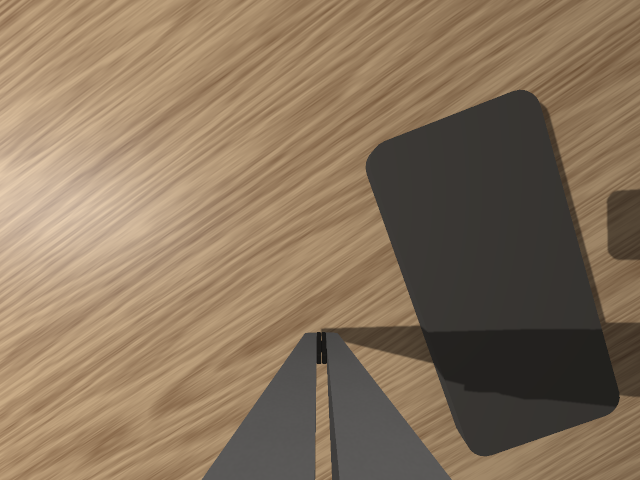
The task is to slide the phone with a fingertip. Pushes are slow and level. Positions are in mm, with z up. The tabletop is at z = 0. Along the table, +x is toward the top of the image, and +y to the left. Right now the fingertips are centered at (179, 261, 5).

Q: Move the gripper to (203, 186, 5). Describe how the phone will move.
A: It slides along with almost no turn.

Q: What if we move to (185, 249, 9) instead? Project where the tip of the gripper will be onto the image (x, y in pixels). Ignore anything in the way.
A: (346, 329)

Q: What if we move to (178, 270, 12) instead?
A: (302, 346)
